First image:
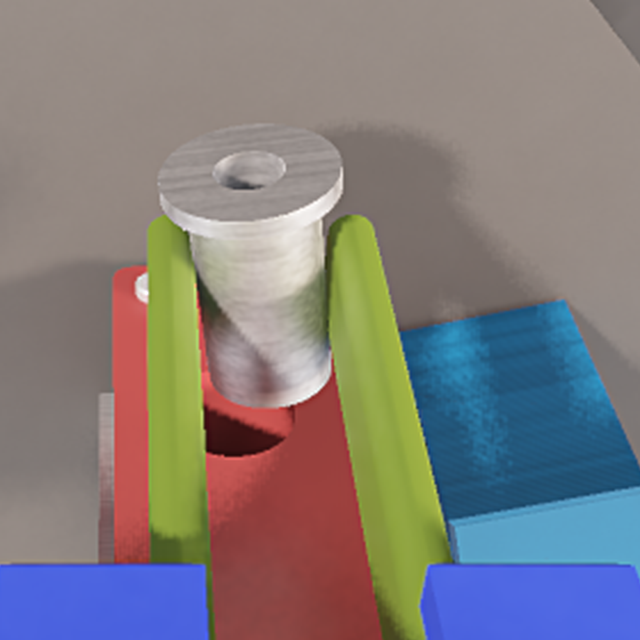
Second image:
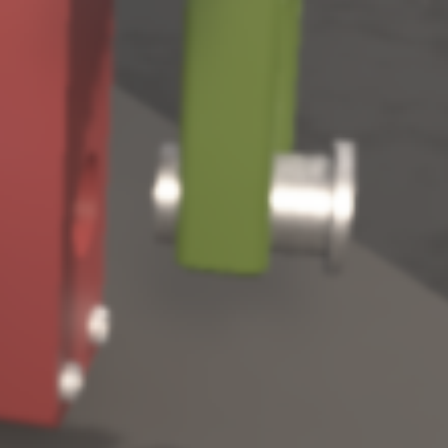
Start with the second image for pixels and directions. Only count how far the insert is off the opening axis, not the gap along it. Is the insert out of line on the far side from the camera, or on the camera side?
On the camera side, 5.0 mm.

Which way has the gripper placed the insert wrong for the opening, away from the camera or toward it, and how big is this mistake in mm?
Toward the camera, 5.0 mm.

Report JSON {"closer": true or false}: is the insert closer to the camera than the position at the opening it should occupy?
{"closer": true}

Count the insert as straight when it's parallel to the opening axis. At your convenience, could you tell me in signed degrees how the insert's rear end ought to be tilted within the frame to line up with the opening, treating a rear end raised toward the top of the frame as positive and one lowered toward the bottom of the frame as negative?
-2°

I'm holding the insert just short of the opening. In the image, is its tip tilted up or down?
Down

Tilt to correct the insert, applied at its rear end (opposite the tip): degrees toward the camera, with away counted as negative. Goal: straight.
8°

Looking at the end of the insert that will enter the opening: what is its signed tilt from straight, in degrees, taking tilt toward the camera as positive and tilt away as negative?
8°

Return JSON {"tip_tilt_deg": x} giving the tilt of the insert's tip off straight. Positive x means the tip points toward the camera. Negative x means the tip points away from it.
{"tip_tilt_deg": 8}

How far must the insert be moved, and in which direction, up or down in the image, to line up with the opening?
2.7 mm down

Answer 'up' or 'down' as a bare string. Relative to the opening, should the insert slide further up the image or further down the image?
down
